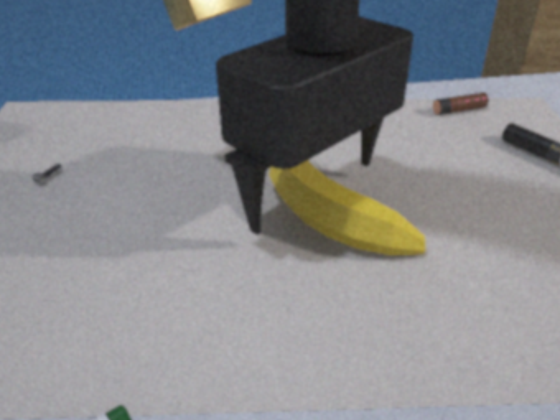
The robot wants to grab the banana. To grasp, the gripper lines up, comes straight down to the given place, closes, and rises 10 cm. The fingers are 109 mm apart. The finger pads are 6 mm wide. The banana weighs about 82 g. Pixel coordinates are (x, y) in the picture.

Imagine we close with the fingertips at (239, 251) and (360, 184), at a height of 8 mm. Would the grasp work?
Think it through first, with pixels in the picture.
Way in: clear.
The fingers overlap it by 22 mm from their tips.
Width at the pads: 34 mm
Once gripped, the pads press on it head-on.
Weight: about 82 g
Center of mass: (324, 197), 8 mm horizontally from the middle of where it's gripped
The pads can hold that.
Answer: Yes
